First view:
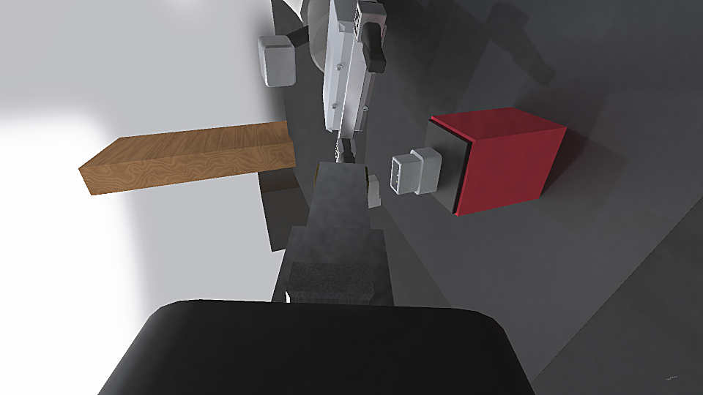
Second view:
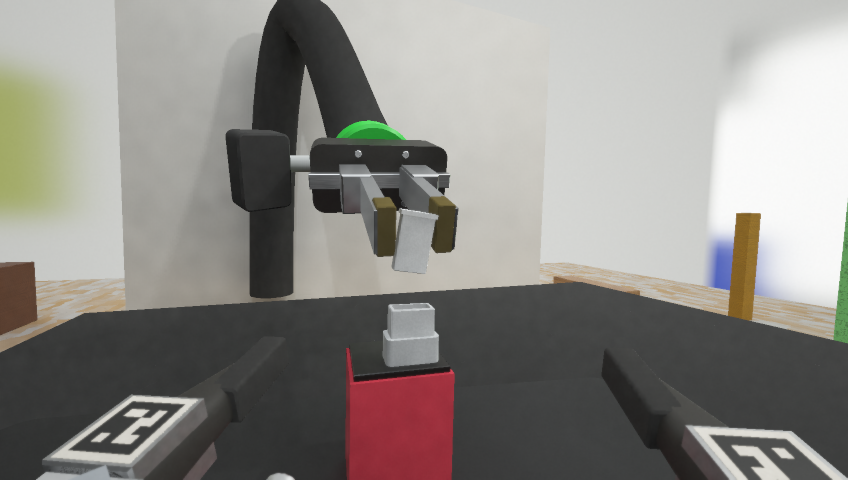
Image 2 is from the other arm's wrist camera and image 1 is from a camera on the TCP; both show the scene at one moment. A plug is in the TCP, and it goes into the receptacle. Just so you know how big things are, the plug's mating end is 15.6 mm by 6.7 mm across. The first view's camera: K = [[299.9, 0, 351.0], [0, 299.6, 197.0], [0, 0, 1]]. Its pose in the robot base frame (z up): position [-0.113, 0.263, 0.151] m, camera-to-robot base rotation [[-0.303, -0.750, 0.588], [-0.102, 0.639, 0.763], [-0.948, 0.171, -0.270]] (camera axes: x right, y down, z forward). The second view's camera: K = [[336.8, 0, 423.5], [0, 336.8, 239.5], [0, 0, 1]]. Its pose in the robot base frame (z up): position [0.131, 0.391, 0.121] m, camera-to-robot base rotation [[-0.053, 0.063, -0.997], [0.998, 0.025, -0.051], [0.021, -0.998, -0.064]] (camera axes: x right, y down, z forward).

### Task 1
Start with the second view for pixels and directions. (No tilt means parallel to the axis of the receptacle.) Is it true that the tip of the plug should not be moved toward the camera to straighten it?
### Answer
No
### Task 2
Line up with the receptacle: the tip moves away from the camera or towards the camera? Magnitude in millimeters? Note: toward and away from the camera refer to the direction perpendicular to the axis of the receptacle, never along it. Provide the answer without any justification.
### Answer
10 mm towards
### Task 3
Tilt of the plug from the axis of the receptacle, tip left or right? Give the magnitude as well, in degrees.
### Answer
9° left
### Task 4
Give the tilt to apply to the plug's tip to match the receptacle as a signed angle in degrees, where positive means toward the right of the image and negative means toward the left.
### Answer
+9°
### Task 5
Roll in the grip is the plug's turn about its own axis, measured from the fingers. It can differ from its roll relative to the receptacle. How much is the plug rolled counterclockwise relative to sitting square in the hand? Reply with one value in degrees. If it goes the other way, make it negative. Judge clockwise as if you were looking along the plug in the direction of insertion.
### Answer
-1
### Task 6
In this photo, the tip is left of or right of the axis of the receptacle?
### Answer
Left
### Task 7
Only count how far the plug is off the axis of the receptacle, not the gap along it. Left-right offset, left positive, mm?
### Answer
2 mm
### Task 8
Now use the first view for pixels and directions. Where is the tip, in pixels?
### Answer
(377, 190)
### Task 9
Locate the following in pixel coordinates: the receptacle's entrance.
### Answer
(395, 175)
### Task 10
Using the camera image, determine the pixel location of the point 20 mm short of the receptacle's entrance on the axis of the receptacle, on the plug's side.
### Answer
(360, 181)
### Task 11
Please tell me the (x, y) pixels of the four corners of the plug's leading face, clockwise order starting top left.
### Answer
(374, 173), (378, 180), (381, 205), (377, 198)
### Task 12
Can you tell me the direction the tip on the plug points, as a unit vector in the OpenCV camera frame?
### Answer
[0.97, -0.23, 0.12]
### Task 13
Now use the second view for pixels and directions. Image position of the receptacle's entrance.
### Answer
(411, 306)
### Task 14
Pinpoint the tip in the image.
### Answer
(408, 270)
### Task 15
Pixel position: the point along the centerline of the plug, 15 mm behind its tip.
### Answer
(413, 239)
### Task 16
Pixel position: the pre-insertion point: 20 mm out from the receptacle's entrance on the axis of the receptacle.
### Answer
(411, 261)
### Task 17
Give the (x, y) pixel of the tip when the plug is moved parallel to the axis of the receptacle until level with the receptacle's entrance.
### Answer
(407, 300)
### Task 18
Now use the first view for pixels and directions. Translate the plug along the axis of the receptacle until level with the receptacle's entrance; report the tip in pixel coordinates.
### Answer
(403, 185)
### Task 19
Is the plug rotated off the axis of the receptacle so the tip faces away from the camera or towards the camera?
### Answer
Towards
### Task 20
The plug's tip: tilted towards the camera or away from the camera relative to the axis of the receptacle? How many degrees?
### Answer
9° towards
